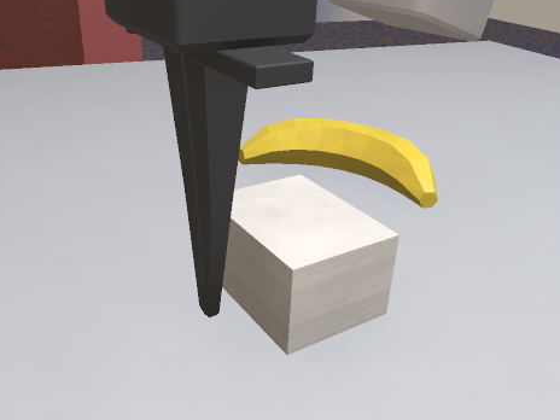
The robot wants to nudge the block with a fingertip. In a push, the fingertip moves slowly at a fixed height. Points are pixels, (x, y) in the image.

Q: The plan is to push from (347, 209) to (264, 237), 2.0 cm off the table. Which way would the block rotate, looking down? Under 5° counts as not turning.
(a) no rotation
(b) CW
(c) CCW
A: c
